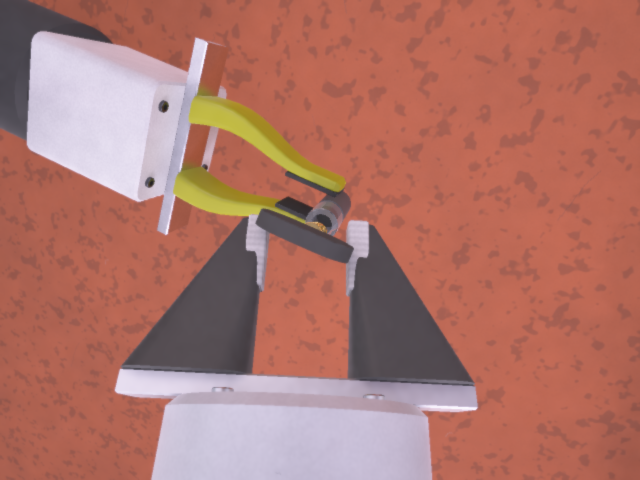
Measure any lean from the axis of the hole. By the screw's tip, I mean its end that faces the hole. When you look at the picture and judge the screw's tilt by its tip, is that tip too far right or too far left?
The tip is too far left.
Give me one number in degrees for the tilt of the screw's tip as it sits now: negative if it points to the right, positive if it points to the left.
+5°
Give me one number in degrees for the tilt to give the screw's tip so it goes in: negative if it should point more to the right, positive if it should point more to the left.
-5°
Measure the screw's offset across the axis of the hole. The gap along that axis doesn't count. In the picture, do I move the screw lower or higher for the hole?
Move it lower in the picture.
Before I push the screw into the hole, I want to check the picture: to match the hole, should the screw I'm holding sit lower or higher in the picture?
lower
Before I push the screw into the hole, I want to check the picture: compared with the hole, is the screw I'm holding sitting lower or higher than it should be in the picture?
higher
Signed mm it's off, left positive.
-1 mm
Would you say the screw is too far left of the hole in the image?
No
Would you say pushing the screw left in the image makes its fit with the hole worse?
No
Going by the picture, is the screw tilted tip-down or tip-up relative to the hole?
tip-down
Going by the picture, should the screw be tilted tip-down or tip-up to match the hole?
tip-up
